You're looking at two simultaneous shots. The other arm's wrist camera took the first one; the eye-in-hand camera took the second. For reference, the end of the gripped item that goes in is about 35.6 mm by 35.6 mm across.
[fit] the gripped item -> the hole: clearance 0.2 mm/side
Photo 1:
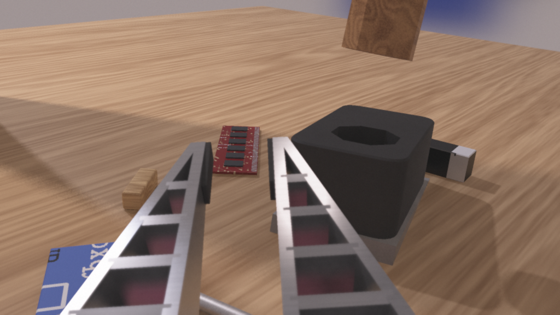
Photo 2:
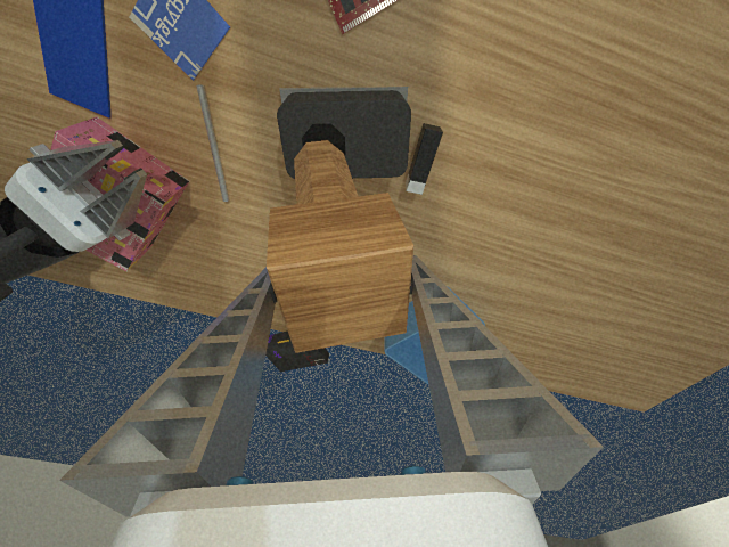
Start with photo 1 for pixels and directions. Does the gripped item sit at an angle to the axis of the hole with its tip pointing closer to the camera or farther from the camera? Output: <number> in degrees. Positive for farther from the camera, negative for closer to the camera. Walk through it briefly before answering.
If it were straight, the gripped item would be seen about 84° from end-on
It's seen about 91° from end-on
Its tail end leans 91 - 84 = 7° farther from the camera, so its tip points closer to the camera
Final answer: -7
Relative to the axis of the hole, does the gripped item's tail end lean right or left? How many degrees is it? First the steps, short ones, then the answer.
Tip at (377, 54)
20 mm back along its center line: (386, 15)
If it were straight, that would be at (382, 14)
The difference has a component of 3.8 px right
At about 1.97 px/mm, that's 3.8 / 1.97 = 1.9 mm
Its tail end leans asin(1.9 / 20) = 5° that way, so its tip points left
Final answer: 5° right
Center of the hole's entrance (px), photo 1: (365, 134)
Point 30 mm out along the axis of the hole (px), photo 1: (373, 81)
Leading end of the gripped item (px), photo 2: (320, 166)
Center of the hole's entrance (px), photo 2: (324, 146)
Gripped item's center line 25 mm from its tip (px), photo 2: (323, 181)
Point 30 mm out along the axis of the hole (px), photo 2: (321, 159)
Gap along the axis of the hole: 44.4 mm
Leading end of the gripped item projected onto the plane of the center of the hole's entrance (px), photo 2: (324, 146)
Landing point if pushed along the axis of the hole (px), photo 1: (365, 134)
